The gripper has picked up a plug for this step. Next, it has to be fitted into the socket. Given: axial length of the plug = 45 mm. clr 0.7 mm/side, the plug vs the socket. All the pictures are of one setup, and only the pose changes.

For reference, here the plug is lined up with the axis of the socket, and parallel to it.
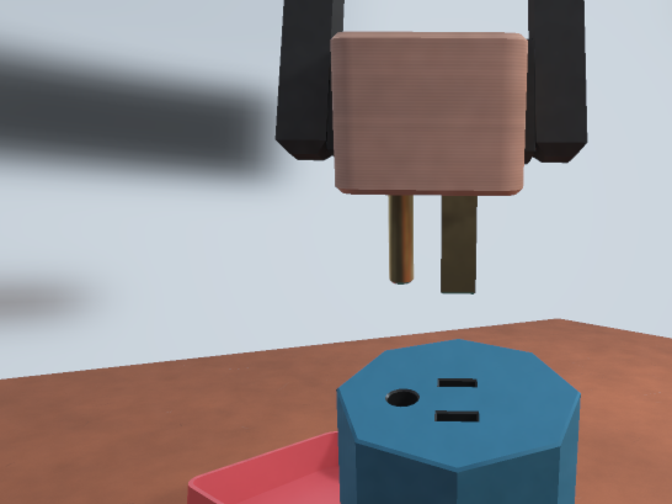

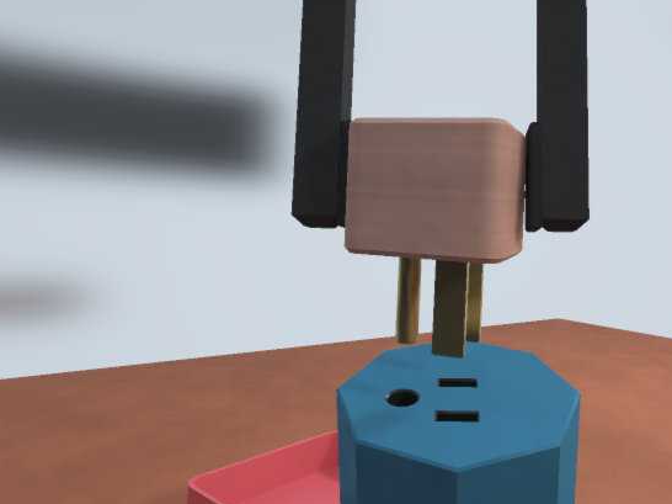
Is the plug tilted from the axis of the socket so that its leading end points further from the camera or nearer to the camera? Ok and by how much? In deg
10° nearer

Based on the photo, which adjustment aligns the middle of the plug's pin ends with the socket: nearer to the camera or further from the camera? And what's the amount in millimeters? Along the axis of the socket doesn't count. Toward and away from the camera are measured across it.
4.0 mm nearer
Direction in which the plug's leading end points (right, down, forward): [-0.05, 1.00, 0.01]
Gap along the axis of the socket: 9.5 mm

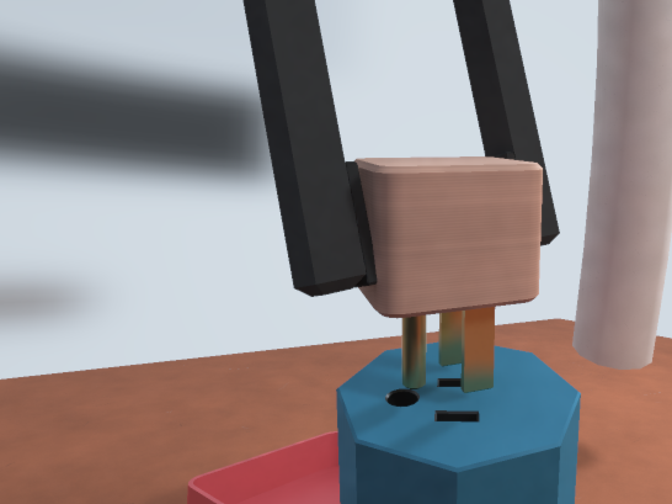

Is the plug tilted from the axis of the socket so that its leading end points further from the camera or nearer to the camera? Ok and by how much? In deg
2° nearer

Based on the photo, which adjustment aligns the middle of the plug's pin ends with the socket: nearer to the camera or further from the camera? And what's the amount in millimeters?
2.0 mm nearer
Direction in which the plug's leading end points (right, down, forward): [-0.01, 0.99, 0.14]
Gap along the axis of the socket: 2.8 mm

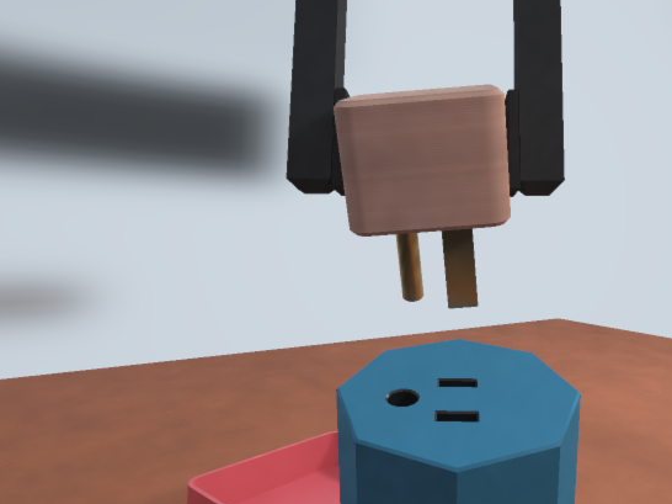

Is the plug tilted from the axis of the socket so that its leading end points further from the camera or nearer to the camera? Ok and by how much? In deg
4° further

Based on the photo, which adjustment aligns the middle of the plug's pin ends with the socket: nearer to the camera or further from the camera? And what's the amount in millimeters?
14.8 mm nearer
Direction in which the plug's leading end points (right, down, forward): [0.08, 0.96, 0.25]
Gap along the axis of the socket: 16.1 mm

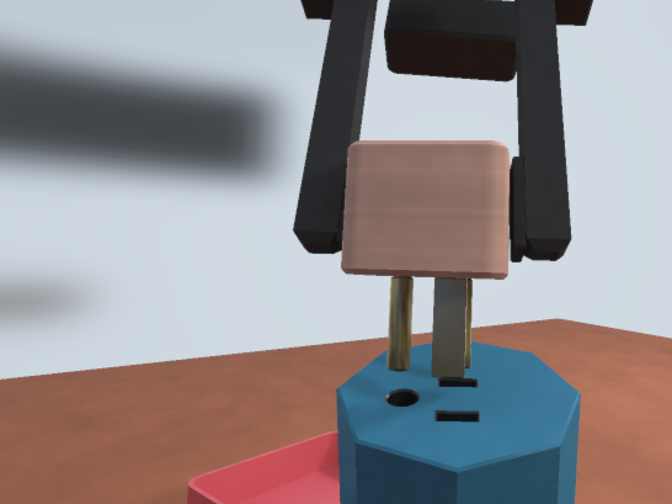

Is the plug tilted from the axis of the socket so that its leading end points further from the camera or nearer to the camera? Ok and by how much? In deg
18° nearer

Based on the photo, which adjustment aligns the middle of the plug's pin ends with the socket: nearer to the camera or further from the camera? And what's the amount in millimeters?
1.6 mm nearer
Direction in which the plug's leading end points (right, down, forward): [-0.03, 0.99, -0.14]
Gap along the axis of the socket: 5.0 mm

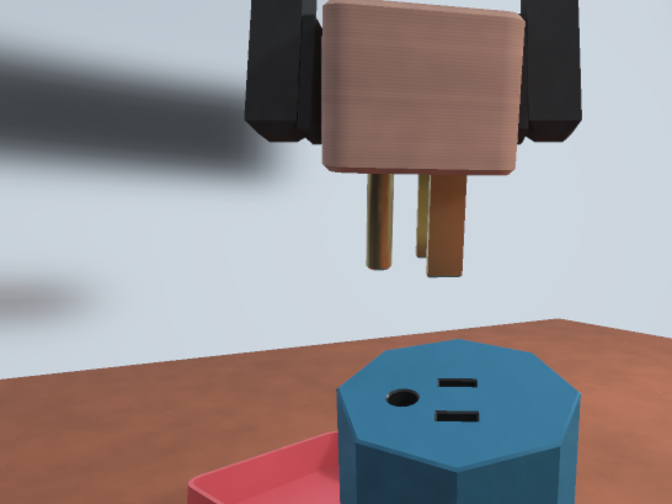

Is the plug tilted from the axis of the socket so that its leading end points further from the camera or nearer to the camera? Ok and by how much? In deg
0°

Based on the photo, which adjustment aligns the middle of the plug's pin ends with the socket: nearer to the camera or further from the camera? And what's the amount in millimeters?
2.4 mm further
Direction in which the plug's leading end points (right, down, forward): [-0.04, 0.98, 0.18]
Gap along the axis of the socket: 28.1 mm

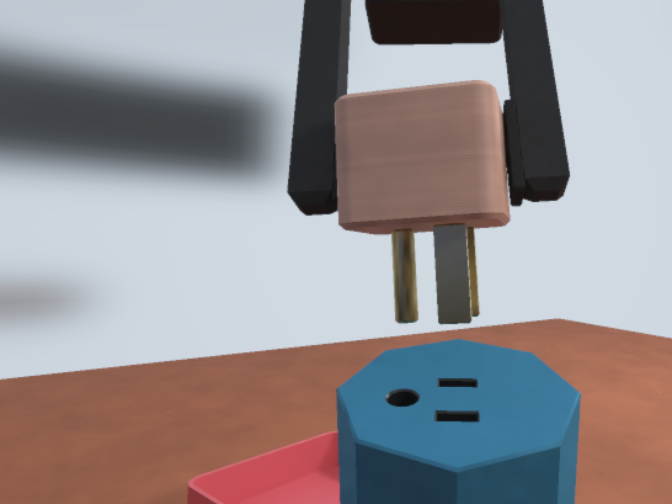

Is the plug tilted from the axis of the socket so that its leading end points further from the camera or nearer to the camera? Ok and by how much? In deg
17° nearer

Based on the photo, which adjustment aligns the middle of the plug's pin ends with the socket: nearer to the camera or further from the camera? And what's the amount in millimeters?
3.1 mm nearer
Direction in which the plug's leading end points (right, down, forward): [0.06, 0.99, -0.11]
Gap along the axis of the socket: 15.1 mm

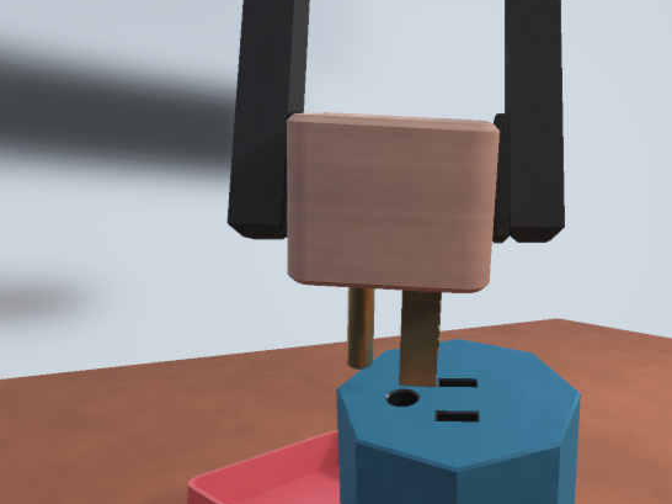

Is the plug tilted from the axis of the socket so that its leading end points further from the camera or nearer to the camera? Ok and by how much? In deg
0°

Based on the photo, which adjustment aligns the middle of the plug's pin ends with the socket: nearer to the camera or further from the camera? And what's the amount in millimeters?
8.2 mm further
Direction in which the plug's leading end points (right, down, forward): [-0.05, 0.98, 0.18]
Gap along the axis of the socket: 11.2 mm
